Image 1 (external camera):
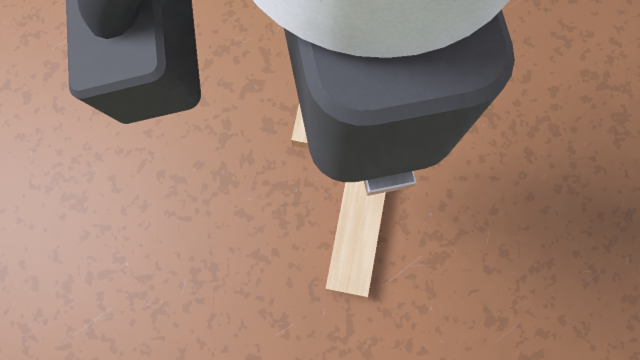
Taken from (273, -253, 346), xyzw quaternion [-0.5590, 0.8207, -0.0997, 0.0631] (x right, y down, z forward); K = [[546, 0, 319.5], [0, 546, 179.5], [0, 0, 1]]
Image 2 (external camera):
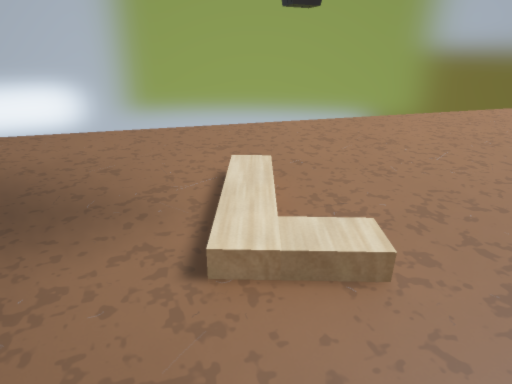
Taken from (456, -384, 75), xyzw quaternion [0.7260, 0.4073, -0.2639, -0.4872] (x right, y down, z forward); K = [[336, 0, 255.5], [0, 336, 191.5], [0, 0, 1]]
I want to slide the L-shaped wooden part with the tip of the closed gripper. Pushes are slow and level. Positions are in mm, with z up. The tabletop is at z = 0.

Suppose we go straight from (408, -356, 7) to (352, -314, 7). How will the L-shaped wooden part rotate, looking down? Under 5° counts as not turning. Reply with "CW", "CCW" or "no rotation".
no rotation
